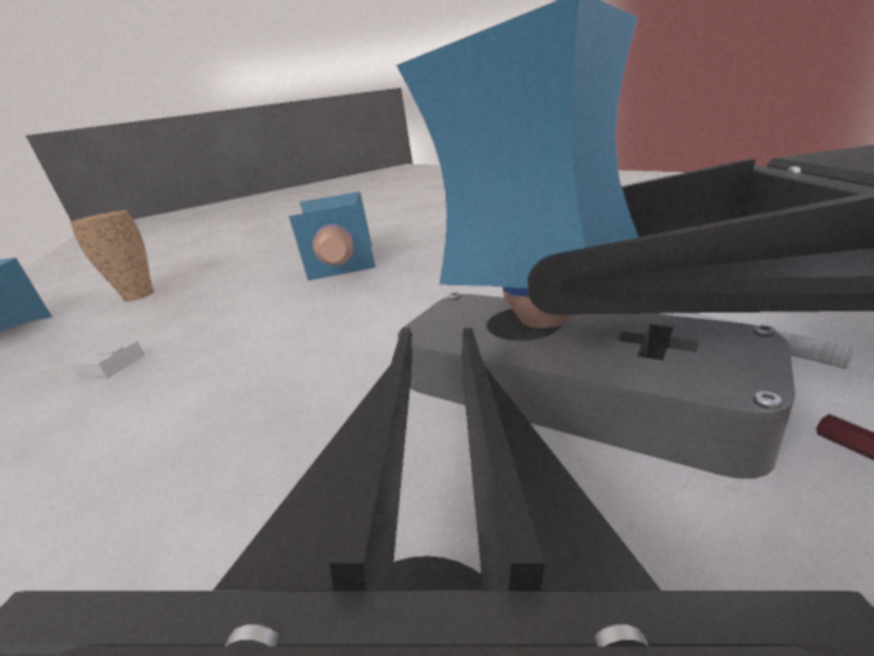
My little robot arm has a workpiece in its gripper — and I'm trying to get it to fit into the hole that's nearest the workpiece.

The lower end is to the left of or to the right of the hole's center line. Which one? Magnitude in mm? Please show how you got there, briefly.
Lower end at (545, 317), hole at (523, 322)
Gap along the axis ≈ 3.6 mm
Pushed straight in, it lands at (546, 327)
Its miss has a component of 22.3 px to the right
Scale that way ≈ 2.91 px/mm
Offset = 22.3 / 2.91 = 7.7 mm
So: Right, 7.7 mm
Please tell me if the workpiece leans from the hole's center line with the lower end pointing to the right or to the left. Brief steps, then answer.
Lower end at (545, 317)
50 mm back along its center line: (530, 164)
If it were straight, that would be at (540, 163)
The difference has a component of 10.1 px to the left
At about 3.51 px/mm, that's 10.1 / 3.51 = 2.9 mm
Its upper end leans asin(2.9 / 50) = 3° that way, so its lower end points to the right
So: Right
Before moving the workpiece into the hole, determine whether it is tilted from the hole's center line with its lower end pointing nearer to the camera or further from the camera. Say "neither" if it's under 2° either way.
Nearer
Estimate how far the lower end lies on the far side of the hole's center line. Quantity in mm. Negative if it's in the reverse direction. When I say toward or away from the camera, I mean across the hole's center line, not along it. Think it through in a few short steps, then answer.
Lower end at (545, 317), hole at (523, 322)
Gap along the axis ≈ 3.6 mm
Pushed straight in, it lands at (546, 327)
Its miss has a component of 5.3 px nearer to the camera
Scale that way ≈ 1.3 px/mm
Offset = 5.3 / 1.3 = 4.1 mm
So: -4.1
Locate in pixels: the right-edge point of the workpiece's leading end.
(570, 315)
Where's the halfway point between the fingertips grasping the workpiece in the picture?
(518, 253)
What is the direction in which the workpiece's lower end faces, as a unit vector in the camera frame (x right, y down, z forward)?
[0.19, 0.91, 0.37]
